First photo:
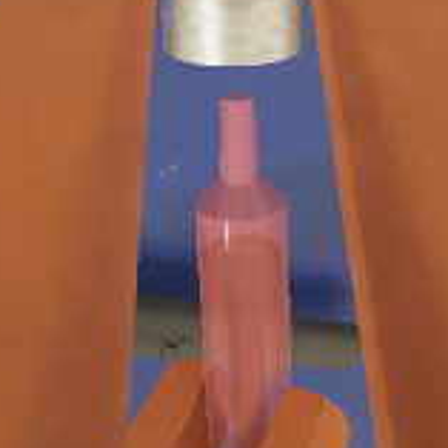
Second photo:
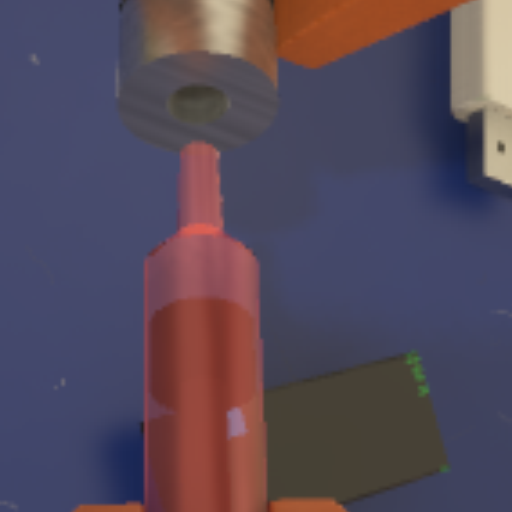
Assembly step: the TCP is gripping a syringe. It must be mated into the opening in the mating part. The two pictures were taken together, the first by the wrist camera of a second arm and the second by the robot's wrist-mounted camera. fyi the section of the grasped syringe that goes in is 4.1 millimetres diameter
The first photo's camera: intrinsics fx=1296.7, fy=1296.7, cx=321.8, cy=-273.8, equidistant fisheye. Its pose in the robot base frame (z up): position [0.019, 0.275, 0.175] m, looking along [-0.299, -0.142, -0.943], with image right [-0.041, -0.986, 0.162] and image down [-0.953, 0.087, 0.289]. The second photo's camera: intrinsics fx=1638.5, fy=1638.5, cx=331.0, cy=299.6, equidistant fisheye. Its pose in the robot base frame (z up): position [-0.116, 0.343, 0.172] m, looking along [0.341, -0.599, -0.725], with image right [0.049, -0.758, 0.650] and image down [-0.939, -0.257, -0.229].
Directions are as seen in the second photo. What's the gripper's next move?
It's lined up and straight, so push it straight in.
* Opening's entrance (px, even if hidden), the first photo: x=235, y=44
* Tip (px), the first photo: x=236, y=96
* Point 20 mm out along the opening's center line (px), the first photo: x=241, y=221
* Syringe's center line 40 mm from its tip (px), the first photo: x=250, y=419
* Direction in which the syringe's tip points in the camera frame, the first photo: [-0.02, -1.00, -0.05]
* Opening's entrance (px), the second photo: x=198, y=104
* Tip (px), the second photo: x=198, y=153
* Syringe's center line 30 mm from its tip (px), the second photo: x=204, y=455
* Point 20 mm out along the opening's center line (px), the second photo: x=201, y=288
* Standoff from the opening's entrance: 5.7 mm
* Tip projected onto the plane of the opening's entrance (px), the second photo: x=198, y=104
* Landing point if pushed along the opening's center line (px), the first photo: x=235, y=44
